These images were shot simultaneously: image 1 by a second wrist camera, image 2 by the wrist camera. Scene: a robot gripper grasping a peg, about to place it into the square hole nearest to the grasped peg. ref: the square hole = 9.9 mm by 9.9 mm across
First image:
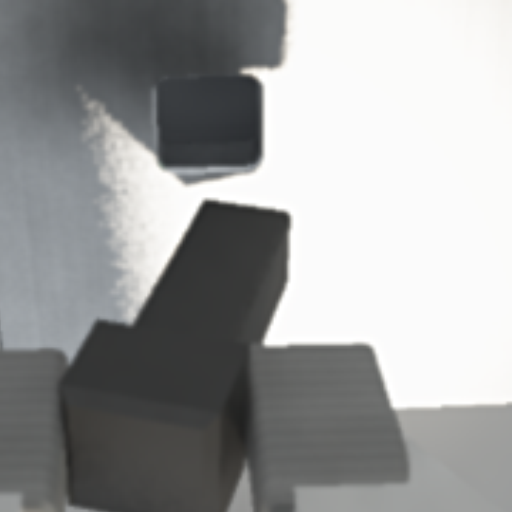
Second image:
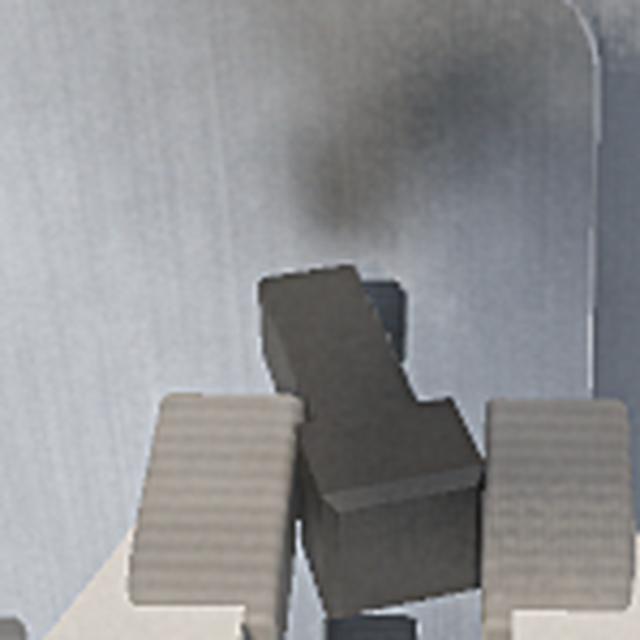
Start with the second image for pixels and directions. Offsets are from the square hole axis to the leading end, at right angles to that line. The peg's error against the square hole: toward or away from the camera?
Toward
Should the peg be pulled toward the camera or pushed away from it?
pushed
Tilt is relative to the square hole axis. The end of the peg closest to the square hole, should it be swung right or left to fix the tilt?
It should be swung right.
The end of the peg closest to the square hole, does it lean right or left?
It leans left.
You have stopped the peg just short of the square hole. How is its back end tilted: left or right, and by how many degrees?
Right, 18°
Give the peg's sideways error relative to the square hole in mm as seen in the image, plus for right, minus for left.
-4.1 mm
